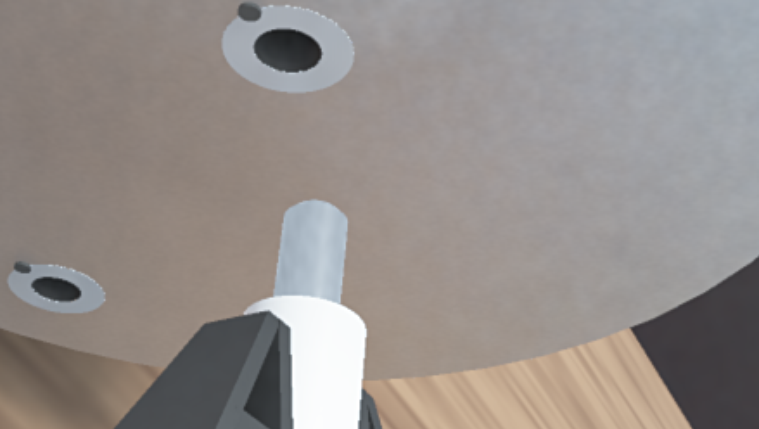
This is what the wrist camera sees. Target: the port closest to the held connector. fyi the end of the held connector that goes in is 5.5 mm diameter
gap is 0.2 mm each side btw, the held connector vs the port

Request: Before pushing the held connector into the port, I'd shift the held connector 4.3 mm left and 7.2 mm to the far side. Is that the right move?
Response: Not yet. That move goes the wrong way. Move the held connector 4.3 mm left and 7.2 mm to the near side. Then push it straight in.
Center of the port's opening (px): (287, 50)
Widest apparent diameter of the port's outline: 69 px
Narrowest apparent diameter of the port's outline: 44 px
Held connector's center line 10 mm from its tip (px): (304, 315)
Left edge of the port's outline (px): (253, 46)
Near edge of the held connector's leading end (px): (318, 200)
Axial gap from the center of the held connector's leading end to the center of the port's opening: 11.5 mm
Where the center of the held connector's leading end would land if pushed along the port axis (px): (328, 106)
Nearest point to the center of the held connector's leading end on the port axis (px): (272, 158)
